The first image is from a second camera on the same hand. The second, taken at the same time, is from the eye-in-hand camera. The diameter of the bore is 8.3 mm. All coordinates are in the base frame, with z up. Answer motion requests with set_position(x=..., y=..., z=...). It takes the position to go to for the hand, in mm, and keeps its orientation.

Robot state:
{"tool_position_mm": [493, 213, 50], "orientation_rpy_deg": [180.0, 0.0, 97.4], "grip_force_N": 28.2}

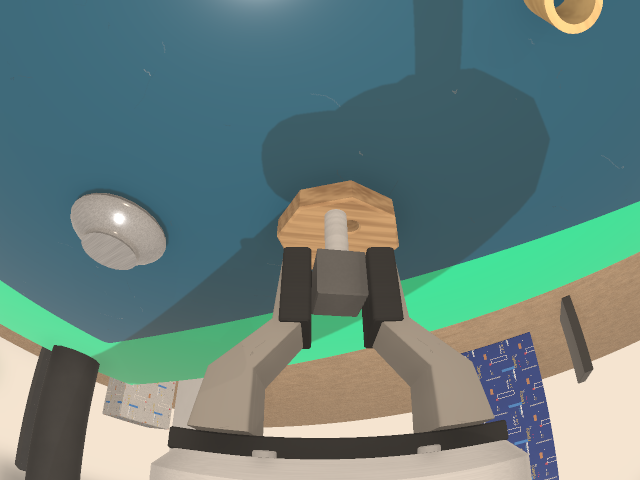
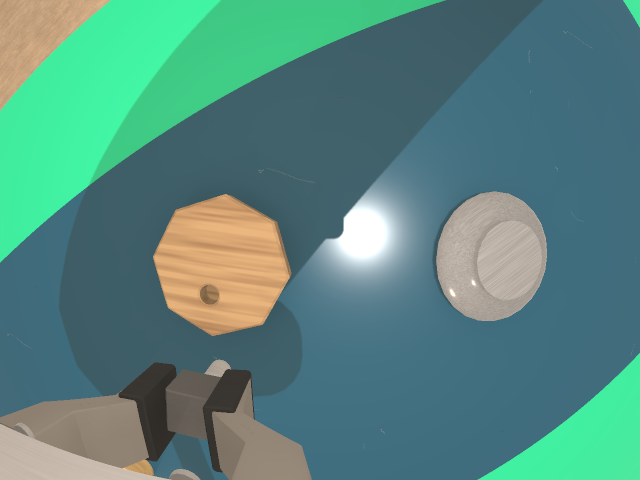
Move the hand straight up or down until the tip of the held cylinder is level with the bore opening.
set_position(x=493, y=213, z=34)
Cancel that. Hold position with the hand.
set_position(x=493, y=213, z=50)
